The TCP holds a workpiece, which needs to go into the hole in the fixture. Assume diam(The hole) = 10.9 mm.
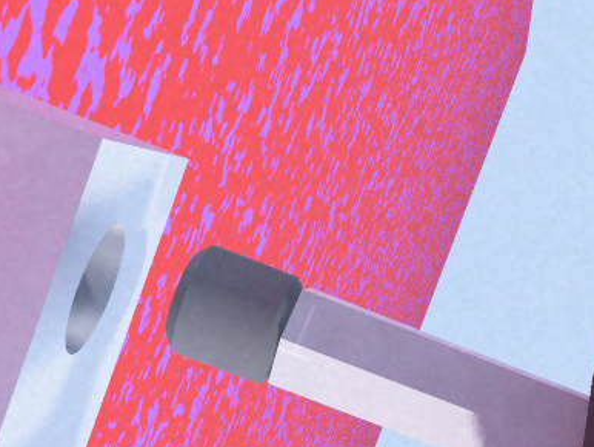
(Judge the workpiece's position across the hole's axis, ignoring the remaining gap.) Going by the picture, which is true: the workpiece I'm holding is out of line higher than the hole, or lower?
higher
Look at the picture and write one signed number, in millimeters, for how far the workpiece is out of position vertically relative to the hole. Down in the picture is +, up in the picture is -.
-2.2 mm
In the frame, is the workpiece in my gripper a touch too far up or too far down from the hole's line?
up
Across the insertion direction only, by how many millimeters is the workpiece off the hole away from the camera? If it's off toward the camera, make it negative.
+8.5 mm
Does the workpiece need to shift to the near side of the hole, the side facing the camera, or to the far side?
near
